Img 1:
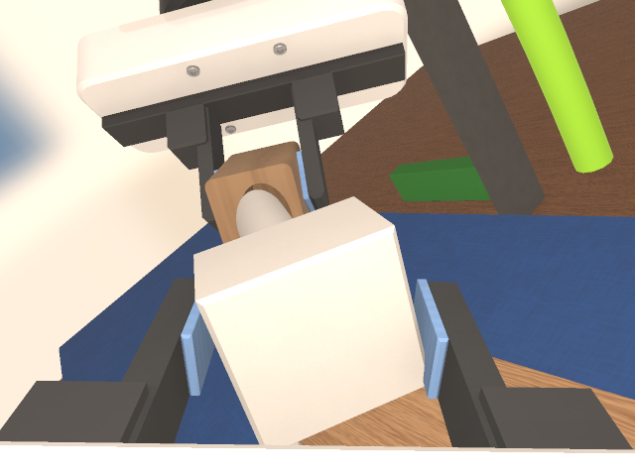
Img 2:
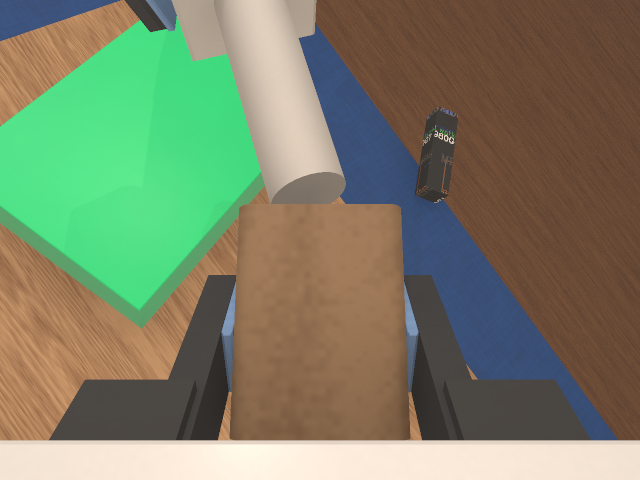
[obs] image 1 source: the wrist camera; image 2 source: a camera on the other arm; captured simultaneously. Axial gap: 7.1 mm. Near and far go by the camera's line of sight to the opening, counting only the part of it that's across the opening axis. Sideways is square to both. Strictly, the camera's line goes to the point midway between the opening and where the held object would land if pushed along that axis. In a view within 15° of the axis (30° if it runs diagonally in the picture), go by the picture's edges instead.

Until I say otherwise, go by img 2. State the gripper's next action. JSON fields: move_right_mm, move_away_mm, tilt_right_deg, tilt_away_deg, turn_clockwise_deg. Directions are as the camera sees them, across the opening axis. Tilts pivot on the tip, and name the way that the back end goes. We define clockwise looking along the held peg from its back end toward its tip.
{"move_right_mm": 0.0, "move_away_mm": 0.1, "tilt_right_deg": 17, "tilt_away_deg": -1, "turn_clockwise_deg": 3}
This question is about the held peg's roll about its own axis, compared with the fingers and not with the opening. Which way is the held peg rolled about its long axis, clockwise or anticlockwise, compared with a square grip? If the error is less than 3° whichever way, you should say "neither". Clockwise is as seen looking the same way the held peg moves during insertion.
Anticlockwise
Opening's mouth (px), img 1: (267, 219)
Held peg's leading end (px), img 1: (264, 226)
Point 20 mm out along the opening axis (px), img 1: (258, 241)
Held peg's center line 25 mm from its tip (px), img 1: (277, 252)
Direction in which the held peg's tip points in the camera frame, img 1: [-0.26, -0.31, 0.91]
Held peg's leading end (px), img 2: (308, 196)
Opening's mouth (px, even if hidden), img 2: (308, 227)
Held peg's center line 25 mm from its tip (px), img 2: (278, 98)
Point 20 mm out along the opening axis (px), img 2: (308, 142)
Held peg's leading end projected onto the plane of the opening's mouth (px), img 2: (308, 227)
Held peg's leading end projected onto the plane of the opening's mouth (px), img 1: (266, 218)
